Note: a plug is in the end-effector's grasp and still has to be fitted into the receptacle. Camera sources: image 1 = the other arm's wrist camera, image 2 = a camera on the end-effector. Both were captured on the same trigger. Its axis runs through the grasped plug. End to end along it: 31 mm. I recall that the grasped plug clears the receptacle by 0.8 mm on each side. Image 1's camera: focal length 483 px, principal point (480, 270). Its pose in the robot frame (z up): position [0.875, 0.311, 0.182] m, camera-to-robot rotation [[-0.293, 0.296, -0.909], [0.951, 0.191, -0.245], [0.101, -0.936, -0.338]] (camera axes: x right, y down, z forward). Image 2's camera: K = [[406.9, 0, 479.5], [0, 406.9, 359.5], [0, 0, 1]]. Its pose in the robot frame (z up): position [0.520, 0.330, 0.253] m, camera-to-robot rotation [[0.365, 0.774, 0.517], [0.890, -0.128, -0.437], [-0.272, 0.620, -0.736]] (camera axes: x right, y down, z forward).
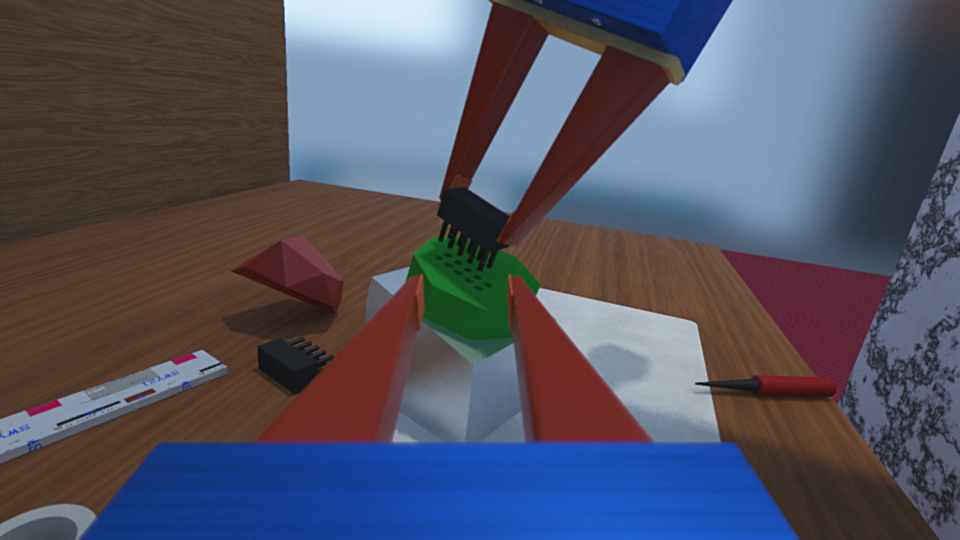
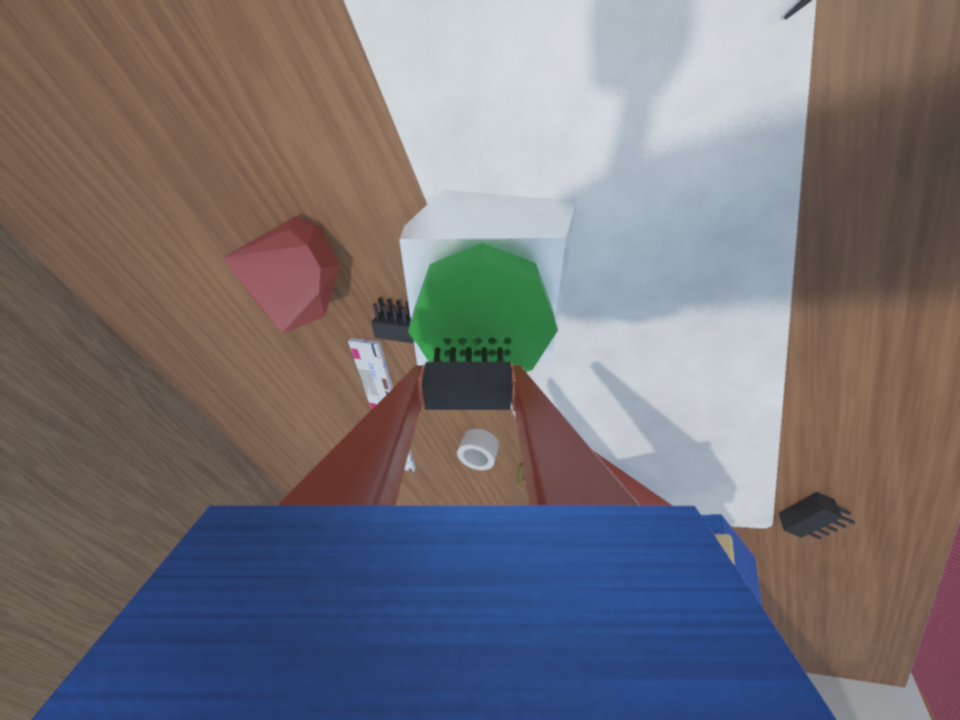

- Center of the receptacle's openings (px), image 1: (463, 270)
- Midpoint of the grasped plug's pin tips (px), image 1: (464, 253)
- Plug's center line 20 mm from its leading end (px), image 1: (474, 222)
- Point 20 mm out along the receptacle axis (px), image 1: (473, 240)
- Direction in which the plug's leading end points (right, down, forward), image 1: [-0.31, 0.82, 0.48]
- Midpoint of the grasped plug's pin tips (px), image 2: (469, 355)
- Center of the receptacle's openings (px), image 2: (477, 347)
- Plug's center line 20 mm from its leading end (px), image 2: (468, 381)
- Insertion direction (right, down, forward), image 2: [0.00, -0.64, 0.77]
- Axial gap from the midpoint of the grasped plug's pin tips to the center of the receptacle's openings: 0.0087 m
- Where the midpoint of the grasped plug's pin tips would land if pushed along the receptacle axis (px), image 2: (469, 345)
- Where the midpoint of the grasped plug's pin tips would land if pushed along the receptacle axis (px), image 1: (459, 266)
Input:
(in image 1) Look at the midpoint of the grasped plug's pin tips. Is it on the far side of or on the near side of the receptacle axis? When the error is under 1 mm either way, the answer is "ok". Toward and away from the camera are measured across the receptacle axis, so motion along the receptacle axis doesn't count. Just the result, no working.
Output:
Far side
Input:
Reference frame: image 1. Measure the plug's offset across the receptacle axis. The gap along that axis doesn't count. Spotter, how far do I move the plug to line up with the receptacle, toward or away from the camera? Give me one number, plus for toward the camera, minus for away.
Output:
+3.8 mm
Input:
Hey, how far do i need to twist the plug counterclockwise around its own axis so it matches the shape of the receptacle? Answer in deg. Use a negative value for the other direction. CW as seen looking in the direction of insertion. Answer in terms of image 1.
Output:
1
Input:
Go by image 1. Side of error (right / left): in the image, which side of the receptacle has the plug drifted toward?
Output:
Left
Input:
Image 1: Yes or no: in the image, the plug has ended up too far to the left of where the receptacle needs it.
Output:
Yes
